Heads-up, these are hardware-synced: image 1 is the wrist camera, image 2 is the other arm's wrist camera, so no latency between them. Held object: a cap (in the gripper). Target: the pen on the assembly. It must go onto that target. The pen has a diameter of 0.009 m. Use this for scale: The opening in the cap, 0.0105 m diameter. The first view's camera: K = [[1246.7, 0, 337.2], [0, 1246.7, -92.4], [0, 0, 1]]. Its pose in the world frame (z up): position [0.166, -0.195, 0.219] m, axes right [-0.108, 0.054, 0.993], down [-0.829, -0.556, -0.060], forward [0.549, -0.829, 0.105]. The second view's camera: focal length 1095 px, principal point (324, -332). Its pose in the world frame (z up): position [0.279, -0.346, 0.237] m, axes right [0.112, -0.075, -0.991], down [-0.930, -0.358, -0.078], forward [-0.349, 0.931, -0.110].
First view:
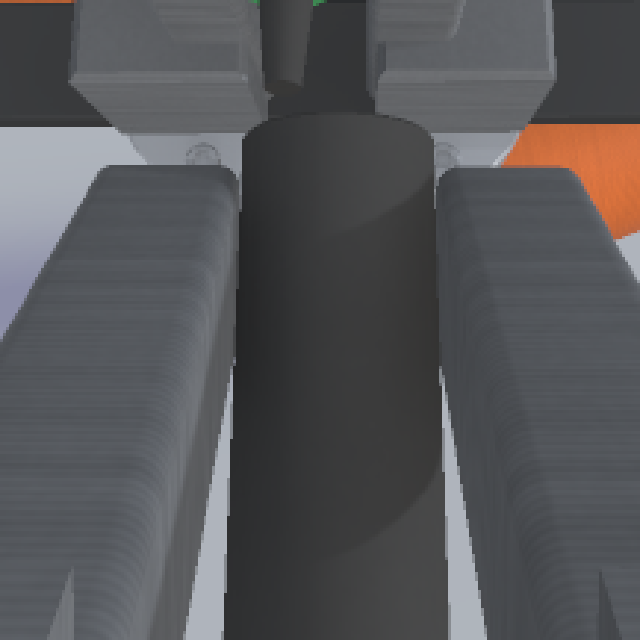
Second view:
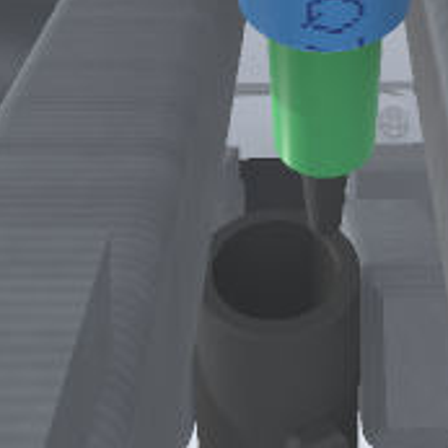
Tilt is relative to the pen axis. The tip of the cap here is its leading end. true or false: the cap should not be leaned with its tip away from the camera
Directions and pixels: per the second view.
true
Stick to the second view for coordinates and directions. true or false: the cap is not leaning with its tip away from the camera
false
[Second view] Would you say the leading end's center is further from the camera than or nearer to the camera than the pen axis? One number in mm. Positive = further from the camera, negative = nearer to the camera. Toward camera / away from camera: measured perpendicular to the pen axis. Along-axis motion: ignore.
-1
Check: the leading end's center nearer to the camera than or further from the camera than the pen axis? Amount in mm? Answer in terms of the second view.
1 mm nearer
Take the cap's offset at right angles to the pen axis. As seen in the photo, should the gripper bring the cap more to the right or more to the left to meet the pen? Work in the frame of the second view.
It should bring it more to the right.
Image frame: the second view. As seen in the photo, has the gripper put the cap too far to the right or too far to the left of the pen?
It has put it too far to the left.
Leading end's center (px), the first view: (337, 139)
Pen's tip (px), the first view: (282, 88)
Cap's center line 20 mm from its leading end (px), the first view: (337, 438)
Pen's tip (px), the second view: (324, 221)
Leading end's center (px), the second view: (276, 267)
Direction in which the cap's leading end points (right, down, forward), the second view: [0.00, -0.97, -0.25]
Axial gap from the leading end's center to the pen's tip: 3 mm
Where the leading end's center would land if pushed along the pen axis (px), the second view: (275, 236)
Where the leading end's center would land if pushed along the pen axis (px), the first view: (338, 96)
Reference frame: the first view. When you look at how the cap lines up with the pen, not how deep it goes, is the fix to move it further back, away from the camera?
No
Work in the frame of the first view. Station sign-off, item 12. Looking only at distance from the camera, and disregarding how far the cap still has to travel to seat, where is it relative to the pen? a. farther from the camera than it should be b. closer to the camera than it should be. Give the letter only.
a
